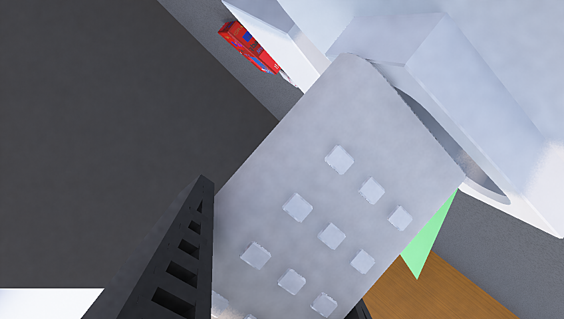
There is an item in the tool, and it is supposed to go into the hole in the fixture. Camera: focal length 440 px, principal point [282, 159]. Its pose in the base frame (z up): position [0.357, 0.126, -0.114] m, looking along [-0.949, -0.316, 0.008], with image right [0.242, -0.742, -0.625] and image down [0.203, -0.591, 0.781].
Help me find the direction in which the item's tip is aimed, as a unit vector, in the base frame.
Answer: [0.00, -0.05, -1.00]
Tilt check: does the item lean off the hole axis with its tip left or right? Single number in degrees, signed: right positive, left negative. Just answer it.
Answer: 2
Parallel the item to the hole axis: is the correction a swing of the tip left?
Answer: yes
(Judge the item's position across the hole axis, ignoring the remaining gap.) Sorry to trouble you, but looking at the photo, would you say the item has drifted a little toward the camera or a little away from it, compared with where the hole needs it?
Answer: toward
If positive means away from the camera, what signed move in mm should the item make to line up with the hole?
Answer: +6.2 mm
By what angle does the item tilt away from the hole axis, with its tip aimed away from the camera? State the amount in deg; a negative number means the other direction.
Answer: 2
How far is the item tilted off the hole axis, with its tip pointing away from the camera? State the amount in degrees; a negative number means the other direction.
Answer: 2
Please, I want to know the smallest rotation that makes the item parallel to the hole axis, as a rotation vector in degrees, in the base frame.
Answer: [3, 0, 0]
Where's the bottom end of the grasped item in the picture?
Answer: [406, 119]
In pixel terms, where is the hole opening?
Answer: [440, 145]
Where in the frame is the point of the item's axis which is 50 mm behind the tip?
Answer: [251, 295]
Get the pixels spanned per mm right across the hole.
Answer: 4.6
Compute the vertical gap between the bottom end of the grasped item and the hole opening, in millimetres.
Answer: 1.1 mm
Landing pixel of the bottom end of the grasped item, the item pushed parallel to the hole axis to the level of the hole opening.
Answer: [409, 114]
